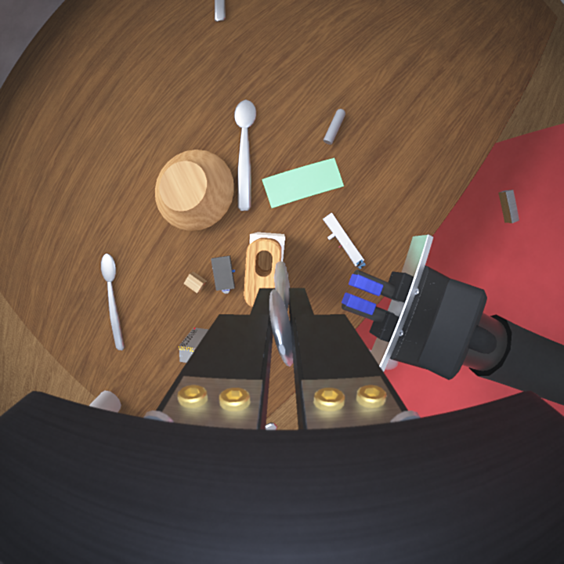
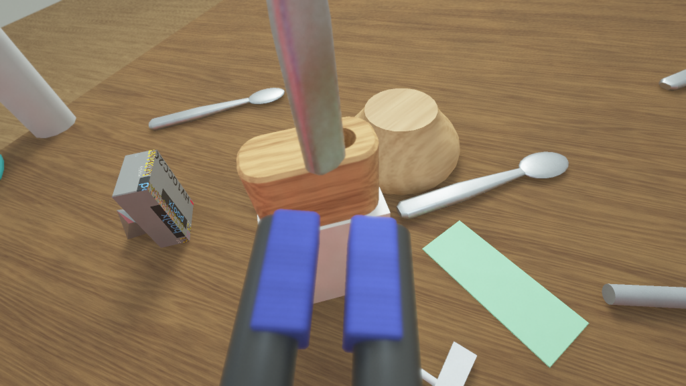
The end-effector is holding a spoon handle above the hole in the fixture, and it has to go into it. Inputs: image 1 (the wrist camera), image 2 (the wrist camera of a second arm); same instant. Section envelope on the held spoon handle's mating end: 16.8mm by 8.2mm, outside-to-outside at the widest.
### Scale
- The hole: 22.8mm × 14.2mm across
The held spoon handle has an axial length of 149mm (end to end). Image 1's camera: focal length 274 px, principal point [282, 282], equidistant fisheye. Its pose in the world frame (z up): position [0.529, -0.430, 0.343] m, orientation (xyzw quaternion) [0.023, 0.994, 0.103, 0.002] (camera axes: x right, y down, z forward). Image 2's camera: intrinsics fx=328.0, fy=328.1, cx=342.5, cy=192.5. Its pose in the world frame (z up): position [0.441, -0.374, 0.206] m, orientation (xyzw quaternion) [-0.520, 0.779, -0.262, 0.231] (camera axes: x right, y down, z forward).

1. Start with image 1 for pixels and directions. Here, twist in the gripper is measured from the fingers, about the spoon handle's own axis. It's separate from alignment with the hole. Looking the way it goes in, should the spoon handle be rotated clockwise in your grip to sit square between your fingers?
Yes
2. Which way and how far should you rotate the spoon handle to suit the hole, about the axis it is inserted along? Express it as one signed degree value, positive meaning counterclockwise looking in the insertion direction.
-20°
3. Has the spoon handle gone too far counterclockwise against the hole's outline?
Yes
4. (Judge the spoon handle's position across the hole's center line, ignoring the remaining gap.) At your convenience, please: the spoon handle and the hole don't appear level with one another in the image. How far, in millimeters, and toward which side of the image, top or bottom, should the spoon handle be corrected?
Toward the top, 5.6 mm
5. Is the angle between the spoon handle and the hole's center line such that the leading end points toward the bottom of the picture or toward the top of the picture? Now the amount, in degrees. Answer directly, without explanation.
0 degrees
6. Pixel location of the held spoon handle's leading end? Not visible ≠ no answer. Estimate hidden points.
[282, 270]
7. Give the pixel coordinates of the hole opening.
[263, 263]
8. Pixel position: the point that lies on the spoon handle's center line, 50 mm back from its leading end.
[282, 282]
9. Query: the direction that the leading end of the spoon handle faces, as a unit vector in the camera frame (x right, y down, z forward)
[0.00, -0.21, 0.98]
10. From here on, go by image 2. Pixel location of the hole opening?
[329, 140]
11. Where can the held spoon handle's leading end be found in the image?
[326, 167]
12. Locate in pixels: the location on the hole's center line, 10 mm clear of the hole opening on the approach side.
[326, 121]
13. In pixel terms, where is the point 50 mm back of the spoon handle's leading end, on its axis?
[304, 38]
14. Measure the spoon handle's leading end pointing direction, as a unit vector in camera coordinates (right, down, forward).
[0.09, 0.65, 0.76]
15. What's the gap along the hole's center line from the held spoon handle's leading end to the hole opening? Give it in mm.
0.1 mm
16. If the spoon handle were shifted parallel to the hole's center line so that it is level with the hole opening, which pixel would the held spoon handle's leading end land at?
[327, 168]
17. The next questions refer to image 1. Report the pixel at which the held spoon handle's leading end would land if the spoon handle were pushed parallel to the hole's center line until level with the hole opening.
[282, 270]
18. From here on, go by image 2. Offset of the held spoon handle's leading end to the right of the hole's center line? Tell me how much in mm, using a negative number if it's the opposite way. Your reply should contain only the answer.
-2.8
